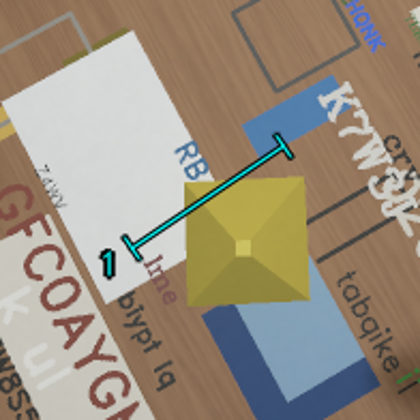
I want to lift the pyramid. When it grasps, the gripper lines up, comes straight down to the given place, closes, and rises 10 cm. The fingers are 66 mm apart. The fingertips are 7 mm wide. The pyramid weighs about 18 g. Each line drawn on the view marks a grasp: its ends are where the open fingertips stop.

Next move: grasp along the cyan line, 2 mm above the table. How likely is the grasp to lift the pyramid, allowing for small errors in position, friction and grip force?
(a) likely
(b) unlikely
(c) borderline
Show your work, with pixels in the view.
Open fingertips: (132, 248) and (283, 146)
Way in: clear.
The fingers overlap it by 10 mm from their tips.
They meet a corner or a slope.
That's too steep for friction to hold.
Answer: b
